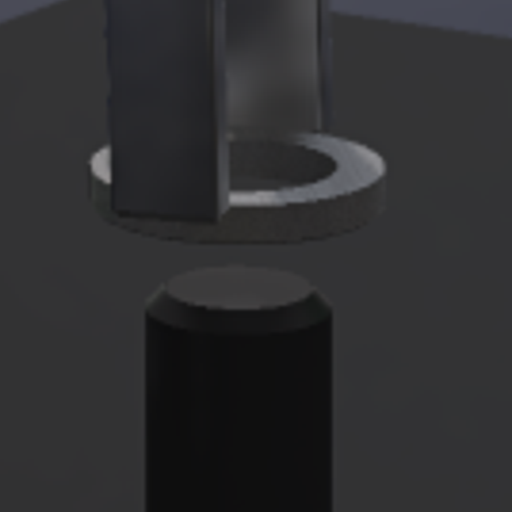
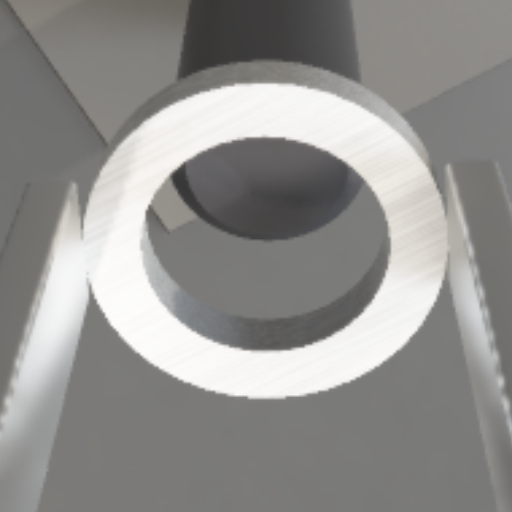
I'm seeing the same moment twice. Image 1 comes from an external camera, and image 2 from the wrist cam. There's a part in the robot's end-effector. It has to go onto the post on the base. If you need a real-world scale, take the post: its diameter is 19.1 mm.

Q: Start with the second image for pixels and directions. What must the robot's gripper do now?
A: It's lined up and straight, so guide it straight on.
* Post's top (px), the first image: x=238, y=287
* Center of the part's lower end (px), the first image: x=237, y=204
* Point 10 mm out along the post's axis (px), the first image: x=238, y=191
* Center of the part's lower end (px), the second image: x=266, y=217
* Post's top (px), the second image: x=267, y=164
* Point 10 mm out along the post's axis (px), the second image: x=265, y=229
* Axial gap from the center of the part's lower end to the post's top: 8.6 mm
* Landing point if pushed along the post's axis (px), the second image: x=267, y=163
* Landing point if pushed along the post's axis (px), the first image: x=237, y=287
